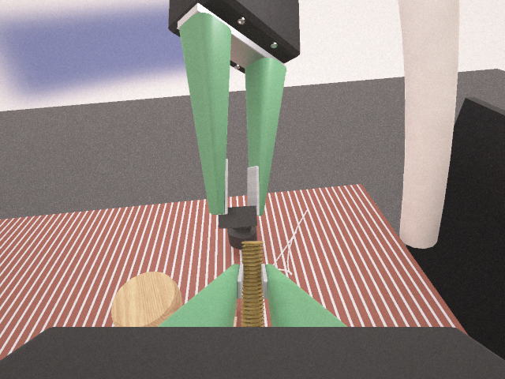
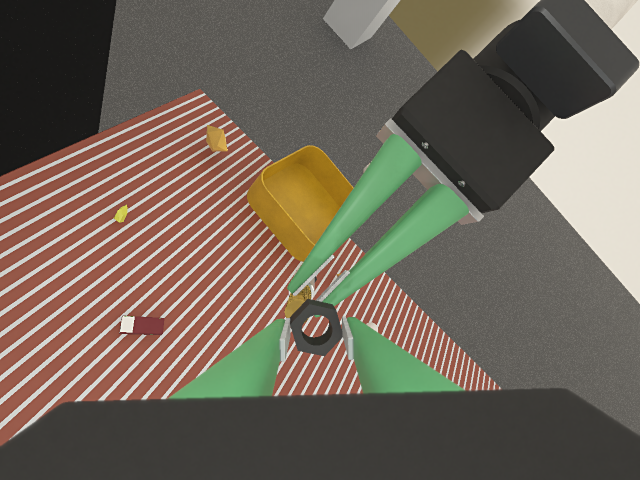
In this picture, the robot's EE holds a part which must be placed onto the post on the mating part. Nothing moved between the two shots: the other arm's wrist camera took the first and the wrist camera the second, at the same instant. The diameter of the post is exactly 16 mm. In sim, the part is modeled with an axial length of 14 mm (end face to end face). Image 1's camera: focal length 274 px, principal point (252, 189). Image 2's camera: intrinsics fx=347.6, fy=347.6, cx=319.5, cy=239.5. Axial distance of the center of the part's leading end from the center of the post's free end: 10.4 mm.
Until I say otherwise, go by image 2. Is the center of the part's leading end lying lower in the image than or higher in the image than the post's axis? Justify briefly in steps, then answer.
Leading end at (314, 323), post at (297, 312)
Gap along the axis ≈ 10.4 mm
Pushed straight on, it lands at (314, 318)
Its miss has a component of 5.8 px toward the bottom of the picture
Scale that way ≈ 1.65 px/mm
Offset = 5.8 / 1.65 = 3.5 mm
Answer: Lower
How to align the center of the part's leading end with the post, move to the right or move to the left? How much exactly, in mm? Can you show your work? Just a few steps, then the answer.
Leading end at (314, 323), post at (297, 312)
Gap along the axis ≈ 10.4 mm
Pushed straight on, it lands at (314, 318)
Its miss has a component of 17.0 px to the right
Scale that way ≈ 1.67 px/mm
Offset = 17.0 / 1.67 = 10.2 mm
Answer: Left, 10.2 mm
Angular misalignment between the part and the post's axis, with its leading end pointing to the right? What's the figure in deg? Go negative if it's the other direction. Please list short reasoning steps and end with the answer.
Leading end at (314, 323)
10 mm back along its center line: (316, 328)
If it were straight, that would be at (314, 328)
The difference has a component of 1.7 px to the right
At about 1.85 px/mm, that's 1.7 / 1.85 = 0.9 mm
Its tail end leans asin(0.9 / 10) = 5° that way, so its leading end points to the left
Answer: -5
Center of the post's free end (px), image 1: (252, 241)
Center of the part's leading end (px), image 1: (238, 226)
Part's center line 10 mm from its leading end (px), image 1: (237, 212)
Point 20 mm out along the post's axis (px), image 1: (252, 213)
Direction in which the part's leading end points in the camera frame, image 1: [0.07, 0.99, -0.08]
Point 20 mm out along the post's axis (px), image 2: (295, 321)
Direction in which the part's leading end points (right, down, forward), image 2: [-0.11, -0.05, 0.99]
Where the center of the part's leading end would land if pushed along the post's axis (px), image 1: (238, 242)
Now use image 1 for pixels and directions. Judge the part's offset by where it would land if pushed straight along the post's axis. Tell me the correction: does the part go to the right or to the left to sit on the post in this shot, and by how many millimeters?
To the right, 9.8 millimeters
